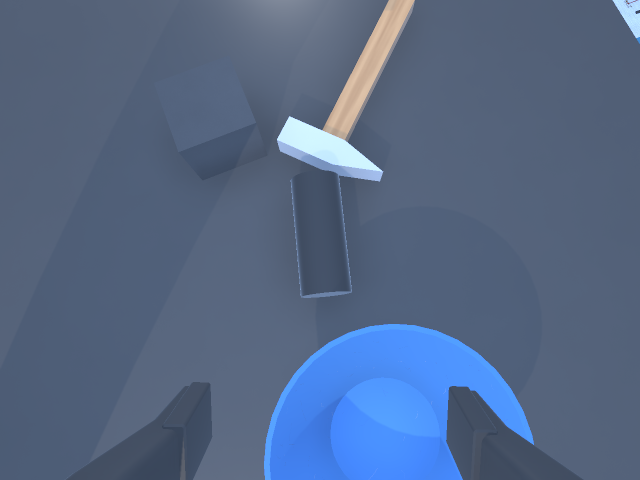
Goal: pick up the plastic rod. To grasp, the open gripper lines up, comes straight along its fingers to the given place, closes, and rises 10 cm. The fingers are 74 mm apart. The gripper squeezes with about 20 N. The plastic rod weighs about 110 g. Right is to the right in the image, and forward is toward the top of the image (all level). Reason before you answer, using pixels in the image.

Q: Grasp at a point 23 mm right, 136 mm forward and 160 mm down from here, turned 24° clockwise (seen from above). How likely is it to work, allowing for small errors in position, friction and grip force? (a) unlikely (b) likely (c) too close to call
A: Open fingertips: [314, 159] and [405, 198]
Their height above the table: 53 mm
Way in: clear.
Between the pads: nothing. They close 11 mm short of it.
Answer: a
